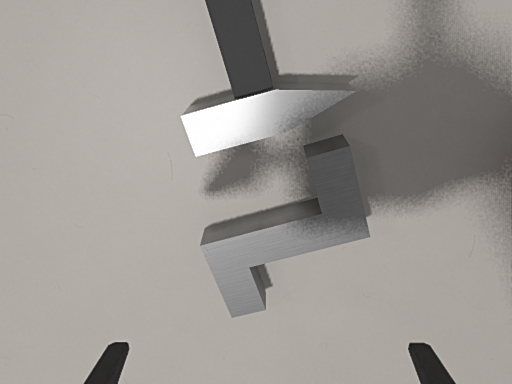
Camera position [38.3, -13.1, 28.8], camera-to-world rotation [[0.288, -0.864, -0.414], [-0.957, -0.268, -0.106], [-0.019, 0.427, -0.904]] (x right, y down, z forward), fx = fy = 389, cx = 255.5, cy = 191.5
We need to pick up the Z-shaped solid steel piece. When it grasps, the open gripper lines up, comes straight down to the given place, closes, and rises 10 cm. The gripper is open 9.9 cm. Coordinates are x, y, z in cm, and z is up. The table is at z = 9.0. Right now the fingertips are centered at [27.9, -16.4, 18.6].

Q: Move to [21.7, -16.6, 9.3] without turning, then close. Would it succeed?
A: No
